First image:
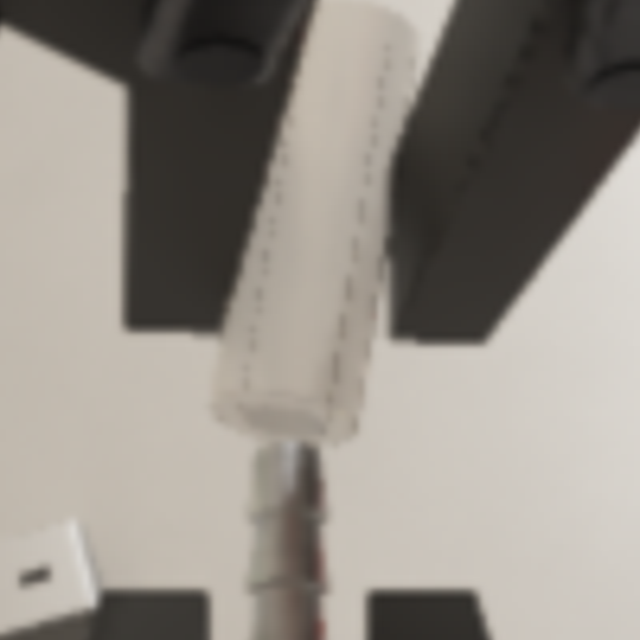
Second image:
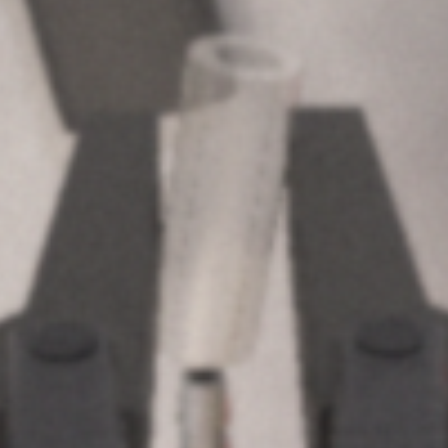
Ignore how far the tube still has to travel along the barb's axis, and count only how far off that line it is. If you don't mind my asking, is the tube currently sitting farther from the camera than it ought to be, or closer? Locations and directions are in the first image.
farther
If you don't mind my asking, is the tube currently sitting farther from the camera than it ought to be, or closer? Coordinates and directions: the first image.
farther
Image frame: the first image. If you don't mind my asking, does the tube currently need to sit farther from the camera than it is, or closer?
closer
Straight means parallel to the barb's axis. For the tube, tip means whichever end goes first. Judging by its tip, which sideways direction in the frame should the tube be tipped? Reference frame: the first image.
Right
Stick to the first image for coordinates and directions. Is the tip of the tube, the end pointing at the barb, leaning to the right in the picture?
No
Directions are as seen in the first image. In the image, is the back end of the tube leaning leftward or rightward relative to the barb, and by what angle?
Rightward, 9°
